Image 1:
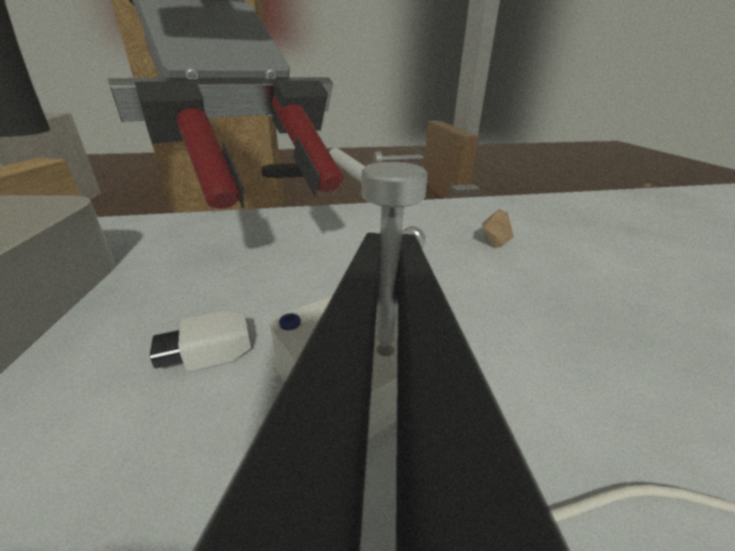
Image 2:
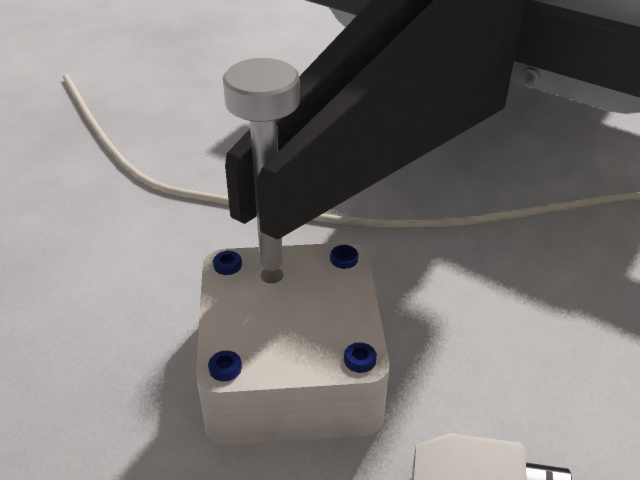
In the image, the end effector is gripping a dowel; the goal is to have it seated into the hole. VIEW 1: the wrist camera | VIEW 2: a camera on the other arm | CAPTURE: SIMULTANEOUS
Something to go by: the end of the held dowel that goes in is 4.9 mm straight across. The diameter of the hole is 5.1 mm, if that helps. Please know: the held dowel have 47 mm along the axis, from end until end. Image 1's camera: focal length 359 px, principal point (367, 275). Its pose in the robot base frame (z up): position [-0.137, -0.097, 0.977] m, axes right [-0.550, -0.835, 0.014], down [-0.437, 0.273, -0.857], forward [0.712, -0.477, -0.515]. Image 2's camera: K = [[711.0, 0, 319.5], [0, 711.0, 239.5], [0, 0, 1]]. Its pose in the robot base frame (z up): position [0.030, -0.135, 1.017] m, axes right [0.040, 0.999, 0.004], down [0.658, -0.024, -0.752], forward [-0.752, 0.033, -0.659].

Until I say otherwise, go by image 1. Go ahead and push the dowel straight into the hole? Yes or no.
Yes. It's lined up and straight, so slide it straight in.
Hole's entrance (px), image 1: (385, 349)
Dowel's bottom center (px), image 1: (385, 345)
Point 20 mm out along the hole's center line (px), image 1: (388, 287)
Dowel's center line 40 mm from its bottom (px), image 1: (392, 201)
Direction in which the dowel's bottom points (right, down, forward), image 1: [-0.01, 0.86, 0.52]
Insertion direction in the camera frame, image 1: [-0.01, 0.86, 0.52]
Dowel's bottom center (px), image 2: (271, 271)
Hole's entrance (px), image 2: (271, 275)
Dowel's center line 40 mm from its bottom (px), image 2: (262, 107)
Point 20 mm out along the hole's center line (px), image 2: (267, 202)
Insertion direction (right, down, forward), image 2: [0.00, 0.75, 0.66]
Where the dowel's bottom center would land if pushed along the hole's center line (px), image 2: (272, 275)
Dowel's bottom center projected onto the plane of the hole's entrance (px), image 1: (385, 349)
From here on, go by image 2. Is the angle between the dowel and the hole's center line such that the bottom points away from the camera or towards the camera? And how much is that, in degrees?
0 deg
